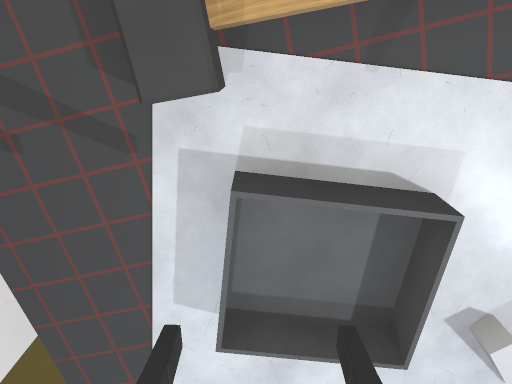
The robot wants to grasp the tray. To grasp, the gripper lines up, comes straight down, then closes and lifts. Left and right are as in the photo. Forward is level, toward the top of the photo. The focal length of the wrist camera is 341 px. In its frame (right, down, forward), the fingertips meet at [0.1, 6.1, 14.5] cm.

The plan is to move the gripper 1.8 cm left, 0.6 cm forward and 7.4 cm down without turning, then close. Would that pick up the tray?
No.

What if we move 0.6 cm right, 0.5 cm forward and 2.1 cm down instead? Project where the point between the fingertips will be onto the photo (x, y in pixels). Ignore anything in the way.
[272, 294]

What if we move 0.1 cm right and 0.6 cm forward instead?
[261, 324]

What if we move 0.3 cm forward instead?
[259, 330]

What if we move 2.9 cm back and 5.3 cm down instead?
[259, 306]
